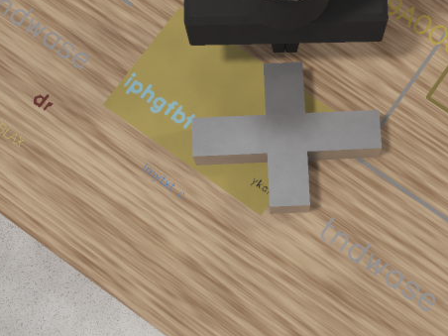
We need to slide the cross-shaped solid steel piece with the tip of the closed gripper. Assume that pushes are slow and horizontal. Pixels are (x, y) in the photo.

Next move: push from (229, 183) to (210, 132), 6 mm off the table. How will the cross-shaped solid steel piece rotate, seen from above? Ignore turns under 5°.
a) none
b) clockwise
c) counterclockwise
b

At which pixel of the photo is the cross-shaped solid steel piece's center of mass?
(286, 137)
